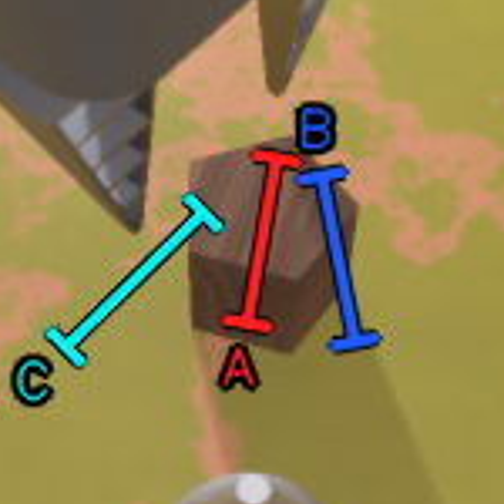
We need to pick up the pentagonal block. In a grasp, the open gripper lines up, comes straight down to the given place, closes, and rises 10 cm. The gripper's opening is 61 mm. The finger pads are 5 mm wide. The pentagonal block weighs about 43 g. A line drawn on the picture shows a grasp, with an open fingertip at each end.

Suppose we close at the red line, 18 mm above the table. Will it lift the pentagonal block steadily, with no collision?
Yes
